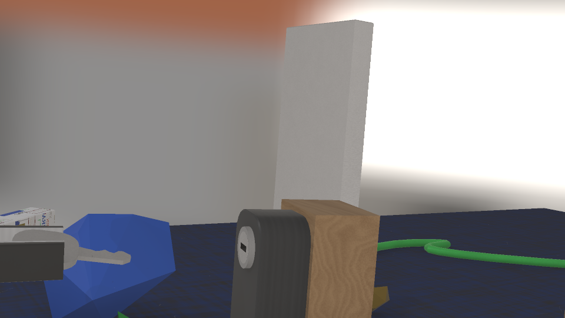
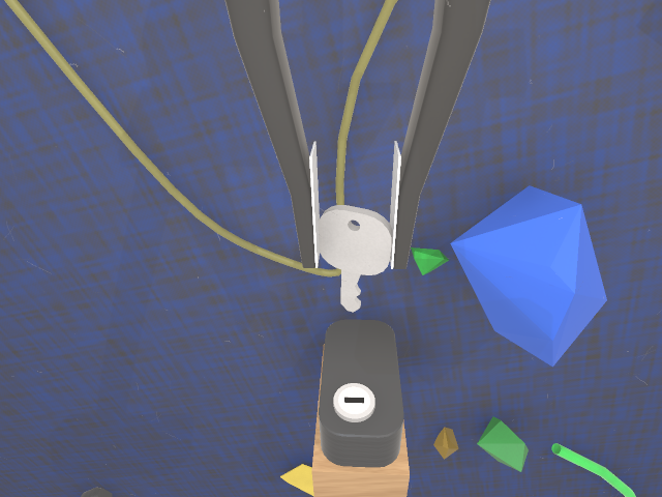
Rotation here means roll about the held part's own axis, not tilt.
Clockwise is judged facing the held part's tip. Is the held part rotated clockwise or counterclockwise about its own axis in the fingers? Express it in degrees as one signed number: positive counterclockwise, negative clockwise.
+16.8

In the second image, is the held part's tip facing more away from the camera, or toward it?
Away

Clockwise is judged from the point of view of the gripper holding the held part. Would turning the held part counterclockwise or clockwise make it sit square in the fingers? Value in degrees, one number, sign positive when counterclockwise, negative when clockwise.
+16.8
